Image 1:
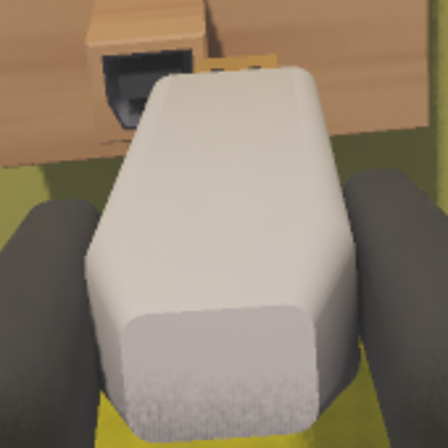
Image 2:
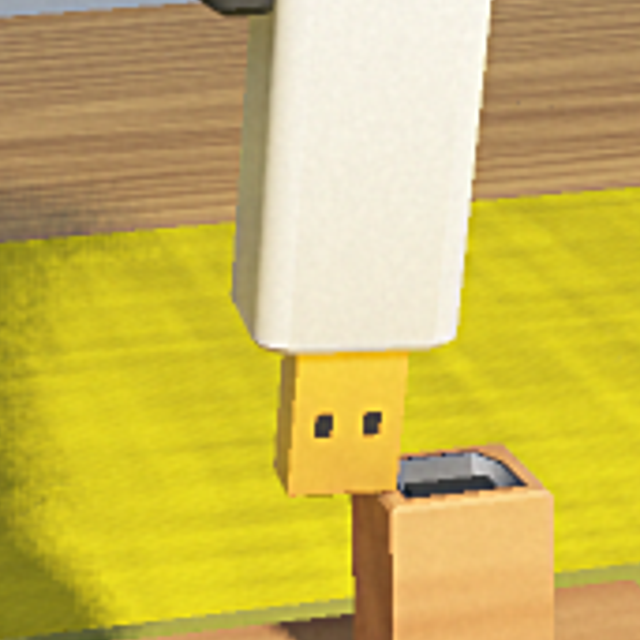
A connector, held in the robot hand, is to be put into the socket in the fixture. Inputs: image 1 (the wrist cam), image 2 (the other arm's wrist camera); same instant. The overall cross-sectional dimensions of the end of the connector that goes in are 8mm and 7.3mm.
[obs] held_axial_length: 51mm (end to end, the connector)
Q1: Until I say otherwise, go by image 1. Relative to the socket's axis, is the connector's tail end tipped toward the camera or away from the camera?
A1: toward
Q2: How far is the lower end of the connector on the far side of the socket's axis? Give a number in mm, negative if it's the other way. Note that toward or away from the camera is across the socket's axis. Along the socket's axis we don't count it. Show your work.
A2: Image 1: tip at (239, 91), socket at (151, 90)
Image 2: tip at (329, 472), socket at (449, 473)
Let g be the gap along the axis, d the offset away from image 1's camera, and s the offset to the right in image 1
s ≈ 8.9 mm
In image 1 it looks -0.4 mm out along the axis: 0.41 g + 0.91 d - 0.1 s = -0.4
In image 2 it looks 0.2 mm out along the axis: 0.94 g + 0.33 d - 0.08 s = 0.2
Solving: g = 0.9 mm, d = 0.1 mm
Answer: 0.1
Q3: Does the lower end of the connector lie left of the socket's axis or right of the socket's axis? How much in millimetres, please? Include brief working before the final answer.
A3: Tip at (239, 91), socket at (151, 90)
Gap along the axis ≈ 0.9 mm
Pushed straight in, it lands at (238, 87)
Its miss has a component of 87.7 px right
Scale that way ≈ 9.85 px/mm
Offset = 87.7 / 9.85 = 8.9 mm
Answer: right, 8.9 mm
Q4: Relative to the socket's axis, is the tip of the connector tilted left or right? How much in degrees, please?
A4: right, 4°
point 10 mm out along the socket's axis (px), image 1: (147, 134)
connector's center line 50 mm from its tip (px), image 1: (221, 360)
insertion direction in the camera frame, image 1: [-0.09, -0.30, 0.95]
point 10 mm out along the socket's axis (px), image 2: (447, 342)
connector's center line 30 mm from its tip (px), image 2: (362, 81)
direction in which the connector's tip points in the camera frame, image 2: [-0.07, 0.91, 0.41]
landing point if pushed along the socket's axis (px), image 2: (329, 484)
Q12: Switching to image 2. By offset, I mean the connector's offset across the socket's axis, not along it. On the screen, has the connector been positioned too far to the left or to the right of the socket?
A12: It has been positioned too far to the left.
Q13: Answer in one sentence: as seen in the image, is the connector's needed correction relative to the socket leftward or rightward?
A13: Its needed correction is rightward.
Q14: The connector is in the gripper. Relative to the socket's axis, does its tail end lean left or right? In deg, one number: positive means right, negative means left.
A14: 6
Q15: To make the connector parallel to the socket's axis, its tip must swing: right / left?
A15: right
